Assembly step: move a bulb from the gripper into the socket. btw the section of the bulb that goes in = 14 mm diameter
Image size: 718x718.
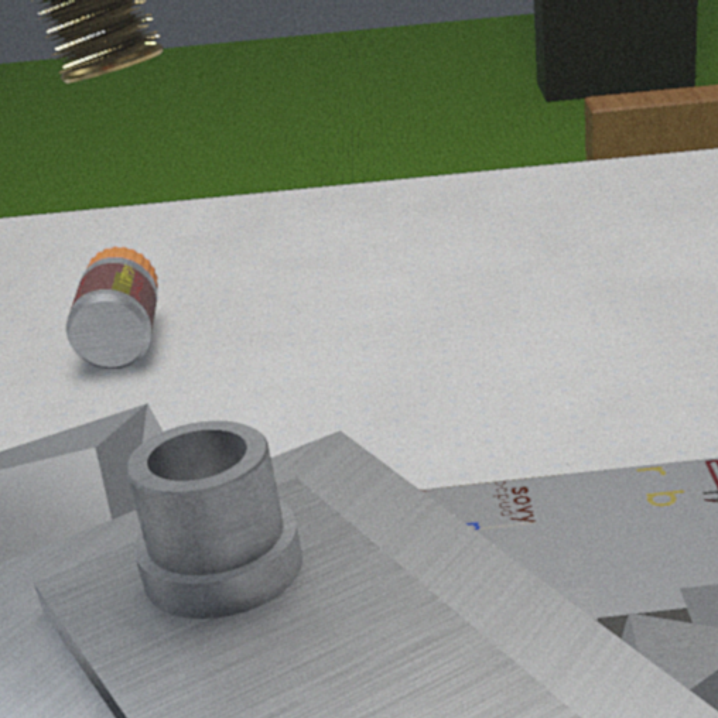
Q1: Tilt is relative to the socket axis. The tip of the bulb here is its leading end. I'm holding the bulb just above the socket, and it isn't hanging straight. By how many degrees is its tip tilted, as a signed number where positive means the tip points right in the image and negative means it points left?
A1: 9°
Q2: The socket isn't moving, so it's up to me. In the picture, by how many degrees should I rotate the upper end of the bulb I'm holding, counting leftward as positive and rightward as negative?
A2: -9°
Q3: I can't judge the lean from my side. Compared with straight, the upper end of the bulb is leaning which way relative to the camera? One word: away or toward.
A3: away
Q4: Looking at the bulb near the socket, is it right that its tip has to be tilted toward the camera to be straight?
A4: No
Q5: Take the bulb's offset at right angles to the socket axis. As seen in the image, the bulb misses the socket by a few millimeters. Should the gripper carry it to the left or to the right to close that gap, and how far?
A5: To the left, 0.7 mm
